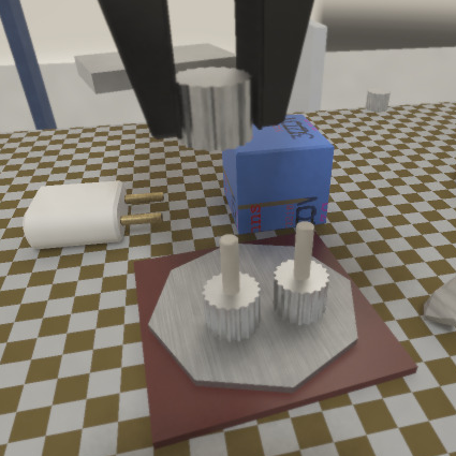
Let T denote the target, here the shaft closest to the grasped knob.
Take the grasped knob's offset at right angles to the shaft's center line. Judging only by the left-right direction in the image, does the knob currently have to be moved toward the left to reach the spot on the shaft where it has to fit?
No
